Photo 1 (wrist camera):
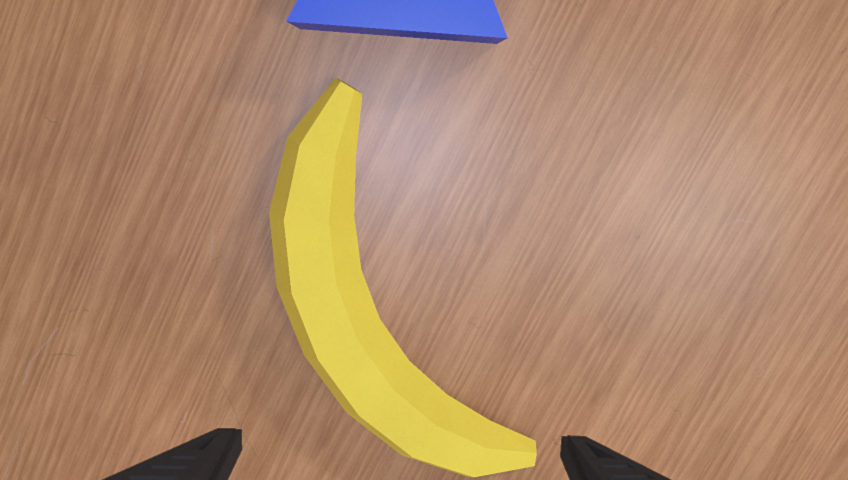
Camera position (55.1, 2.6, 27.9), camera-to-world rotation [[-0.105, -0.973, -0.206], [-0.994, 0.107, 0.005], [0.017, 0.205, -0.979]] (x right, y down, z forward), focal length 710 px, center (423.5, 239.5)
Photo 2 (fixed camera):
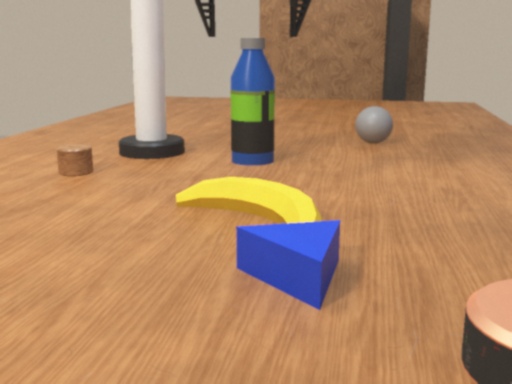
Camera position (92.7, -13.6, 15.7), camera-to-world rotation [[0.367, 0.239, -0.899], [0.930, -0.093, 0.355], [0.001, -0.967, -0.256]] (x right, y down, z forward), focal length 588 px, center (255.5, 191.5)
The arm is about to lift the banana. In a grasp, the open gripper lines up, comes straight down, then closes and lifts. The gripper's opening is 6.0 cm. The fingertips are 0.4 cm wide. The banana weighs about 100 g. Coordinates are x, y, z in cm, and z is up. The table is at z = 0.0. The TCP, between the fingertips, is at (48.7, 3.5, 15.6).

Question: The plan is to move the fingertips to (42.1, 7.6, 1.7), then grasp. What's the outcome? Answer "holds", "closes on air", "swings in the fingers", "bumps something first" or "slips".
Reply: bumps something first
